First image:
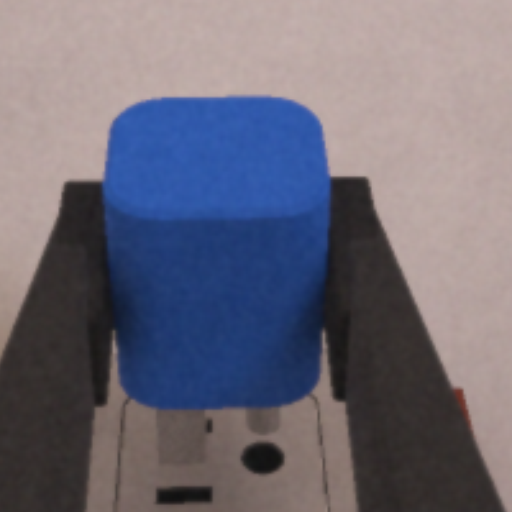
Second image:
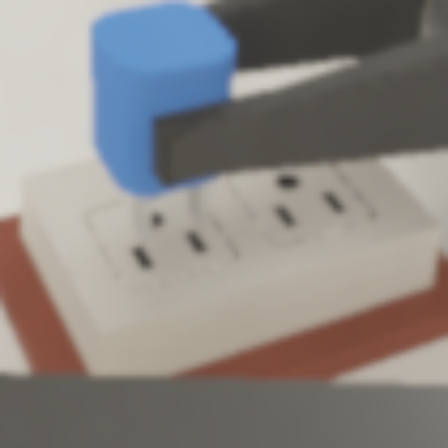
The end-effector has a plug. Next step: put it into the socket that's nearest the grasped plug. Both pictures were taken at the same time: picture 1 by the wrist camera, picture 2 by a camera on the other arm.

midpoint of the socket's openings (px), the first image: (221, 458)
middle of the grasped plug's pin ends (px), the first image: (220, 425)
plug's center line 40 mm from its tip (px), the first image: (217, 189)
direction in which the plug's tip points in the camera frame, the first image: [-0.01, 0.82, 0.57]
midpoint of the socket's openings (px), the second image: (160, 235)
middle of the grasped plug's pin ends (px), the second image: (160, 212)
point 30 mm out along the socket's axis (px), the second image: (161, 125)
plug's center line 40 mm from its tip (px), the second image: (161, 58)
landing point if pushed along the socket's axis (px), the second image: (160, 235)
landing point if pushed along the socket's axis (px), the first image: (221, 458)
